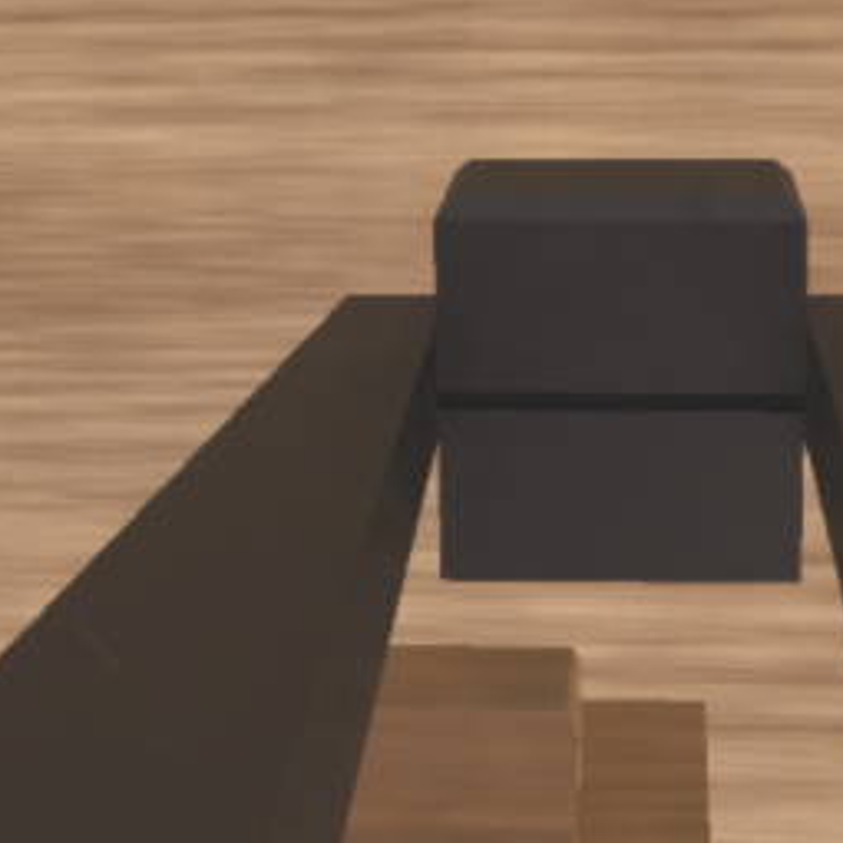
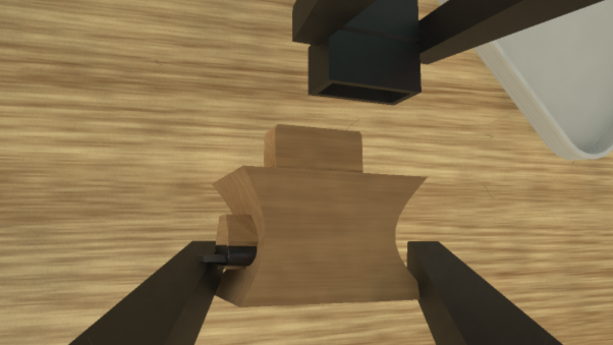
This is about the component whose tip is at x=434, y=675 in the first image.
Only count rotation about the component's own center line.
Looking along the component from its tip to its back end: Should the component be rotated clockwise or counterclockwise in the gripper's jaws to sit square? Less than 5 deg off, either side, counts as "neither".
Clockwise
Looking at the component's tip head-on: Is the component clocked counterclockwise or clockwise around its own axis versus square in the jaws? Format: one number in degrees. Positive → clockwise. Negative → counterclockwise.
-23
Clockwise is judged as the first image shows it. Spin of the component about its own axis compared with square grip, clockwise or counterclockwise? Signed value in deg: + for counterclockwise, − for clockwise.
23
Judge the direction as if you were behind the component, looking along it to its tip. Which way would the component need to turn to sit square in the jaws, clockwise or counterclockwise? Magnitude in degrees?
Counterclockwise, 23 deg
